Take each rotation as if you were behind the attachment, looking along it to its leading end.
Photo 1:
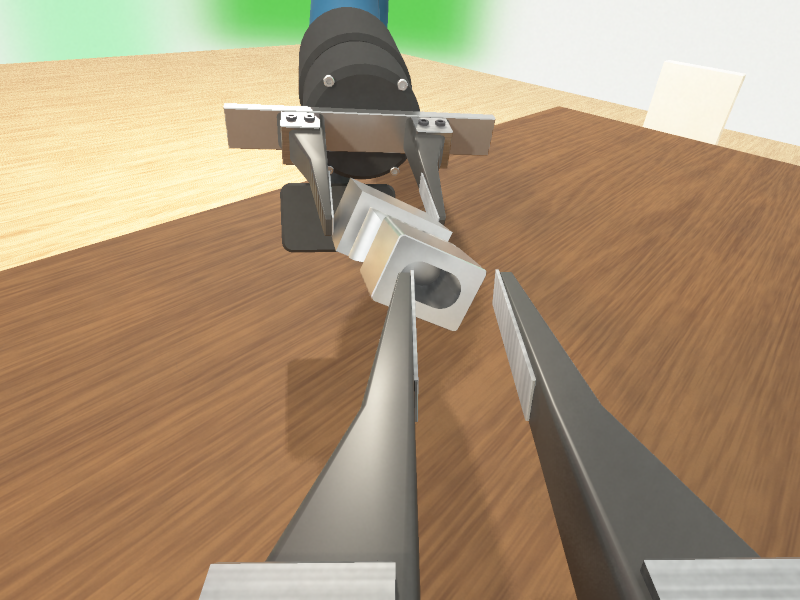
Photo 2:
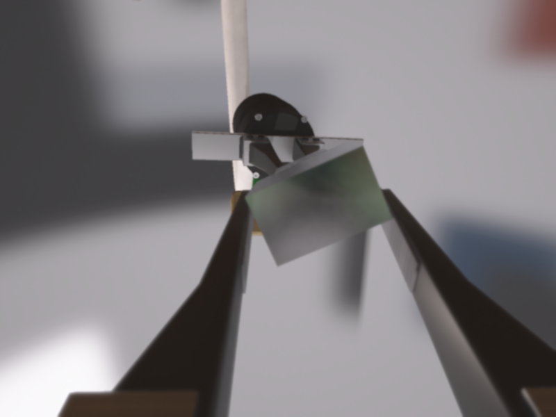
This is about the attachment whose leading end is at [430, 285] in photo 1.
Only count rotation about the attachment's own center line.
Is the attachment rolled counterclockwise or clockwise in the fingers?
counterclockwise
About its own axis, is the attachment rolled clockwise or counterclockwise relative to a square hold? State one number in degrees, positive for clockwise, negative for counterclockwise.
-24
